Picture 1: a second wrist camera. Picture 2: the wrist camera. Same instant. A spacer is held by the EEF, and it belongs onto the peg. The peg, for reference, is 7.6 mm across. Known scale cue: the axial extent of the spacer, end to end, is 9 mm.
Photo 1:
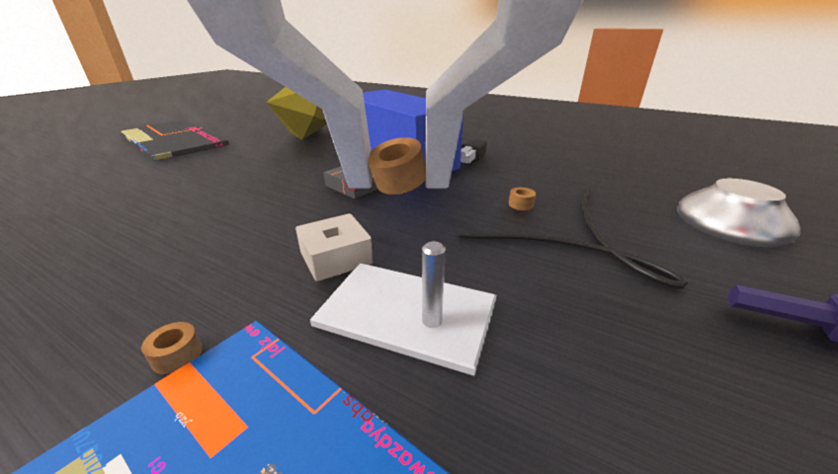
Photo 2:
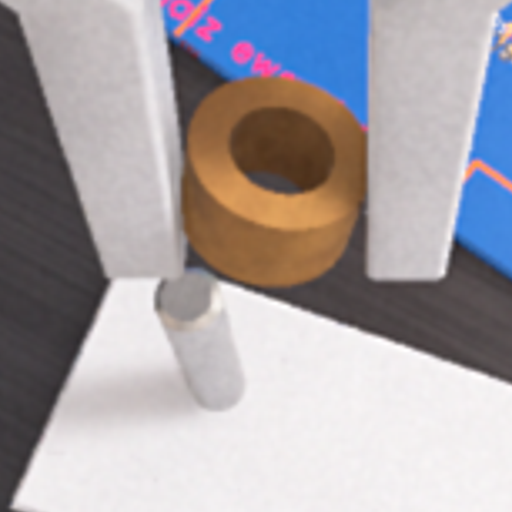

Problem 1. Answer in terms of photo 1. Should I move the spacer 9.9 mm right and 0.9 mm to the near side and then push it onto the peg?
Not yet. Swing the spacer's top 13° right and 11° to the far side, pivoting on its bottom. Then make that move, and push it straight on.
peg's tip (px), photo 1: [434, 246]
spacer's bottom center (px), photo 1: [401, 178]
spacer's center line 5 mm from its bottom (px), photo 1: [397, 164]
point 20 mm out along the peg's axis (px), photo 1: [435, 189]
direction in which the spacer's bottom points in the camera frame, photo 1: [0.22, 0.72, 0.66]
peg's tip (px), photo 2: [186, 296]
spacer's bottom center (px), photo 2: [264, 213]
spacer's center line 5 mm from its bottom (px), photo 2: [274, 179]
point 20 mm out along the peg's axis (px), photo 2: [158, 218]
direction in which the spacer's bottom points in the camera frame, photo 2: [-0.22, 0.41, 0.89]
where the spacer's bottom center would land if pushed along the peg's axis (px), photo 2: [278, 304]
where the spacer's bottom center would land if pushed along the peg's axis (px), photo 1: [403, 244]

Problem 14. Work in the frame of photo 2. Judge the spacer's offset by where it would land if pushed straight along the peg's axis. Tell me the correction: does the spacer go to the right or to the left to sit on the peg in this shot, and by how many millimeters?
To the left, 9.3 millimeters
